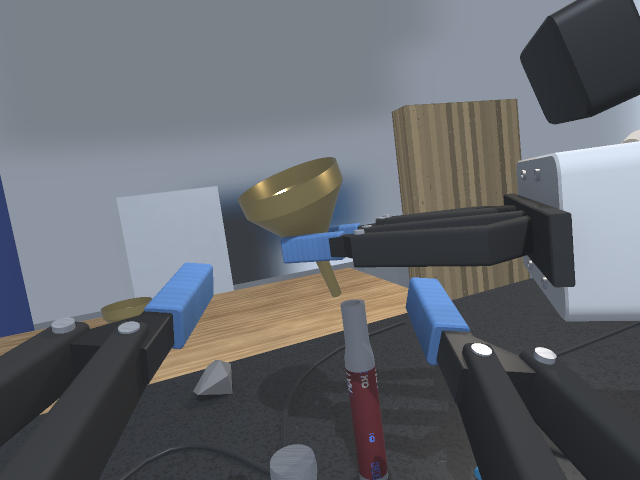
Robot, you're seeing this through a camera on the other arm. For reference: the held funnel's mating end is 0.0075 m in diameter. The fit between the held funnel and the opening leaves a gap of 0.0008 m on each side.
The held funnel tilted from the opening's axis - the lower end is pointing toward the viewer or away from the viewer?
away
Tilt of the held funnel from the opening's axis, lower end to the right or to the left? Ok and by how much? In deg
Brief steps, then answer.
Lower end at [336, 294]
50 mm back along its center line: [304, 218]
If it were straight, that would be at [325, 209]
The difference has a component of 21.9 px to the left
At about 1.81 px/mm, that's 21.9 / 1.81 = 12.1 mm
Its top leans asin(12.1 / 50) = 14° that way, so its lower end points to the right
=> right, 14 deg
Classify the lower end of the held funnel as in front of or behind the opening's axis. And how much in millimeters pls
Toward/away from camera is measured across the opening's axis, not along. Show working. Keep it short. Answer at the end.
Lower end at [336, 294], opening at [352, 302]
Gap along the axis ≈ 5.3 mm
Pushed straight in, it lands at [338, 303]
Its miss has a component of 1.6 px away from the viewer
Scale that way ≈ 0.5 px/mm
Offset = 1.6 / 0.5 = 3.2 mm
=> behind, 3.2 mm
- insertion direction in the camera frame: [0.13, 0.99, 0.11]
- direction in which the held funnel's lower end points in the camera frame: [0.37, 0.86, 0.35]
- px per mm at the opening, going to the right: 1.7
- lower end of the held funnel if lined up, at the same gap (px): [351, 293]
